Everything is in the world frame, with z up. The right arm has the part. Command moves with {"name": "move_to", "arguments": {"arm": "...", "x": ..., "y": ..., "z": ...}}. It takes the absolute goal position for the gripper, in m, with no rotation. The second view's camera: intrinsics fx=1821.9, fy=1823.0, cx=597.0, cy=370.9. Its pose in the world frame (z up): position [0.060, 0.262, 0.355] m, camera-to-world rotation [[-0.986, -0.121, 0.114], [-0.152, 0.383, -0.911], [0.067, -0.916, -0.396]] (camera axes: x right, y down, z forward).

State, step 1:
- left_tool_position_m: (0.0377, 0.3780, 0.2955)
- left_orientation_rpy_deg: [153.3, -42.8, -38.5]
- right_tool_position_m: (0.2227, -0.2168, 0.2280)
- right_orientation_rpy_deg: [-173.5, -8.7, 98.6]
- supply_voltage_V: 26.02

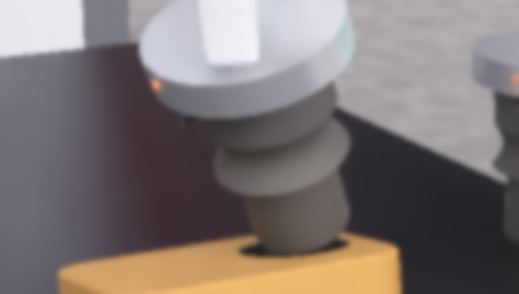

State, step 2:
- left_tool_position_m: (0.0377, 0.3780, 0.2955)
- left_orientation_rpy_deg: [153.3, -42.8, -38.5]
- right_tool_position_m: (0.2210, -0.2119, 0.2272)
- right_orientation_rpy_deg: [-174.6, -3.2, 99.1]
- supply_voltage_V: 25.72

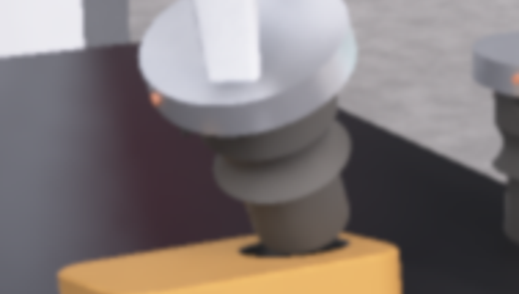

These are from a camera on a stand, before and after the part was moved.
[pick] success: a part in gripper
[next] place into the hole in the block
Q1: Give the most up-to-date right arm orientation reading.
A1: [-174.6, -3.2, 99.1]
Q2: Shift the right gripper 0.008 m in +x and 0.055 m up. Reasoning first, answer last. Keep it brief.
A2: Now at (0.2210, -0.2119, 0.2272)
Move by (0.0080, 0.0000, 0.0550)
x: 0.2210 + 0.0080 = 0.2290
y: -0.2119 + 0.0000 = -0.2119
z: 0.2272 + 0.0550 = 0.2822
Final answer: {"name": "move_to", "arguments": {"arm": "right", "x": 0.2290, "y": -0.2119, "z": 0.2822}}
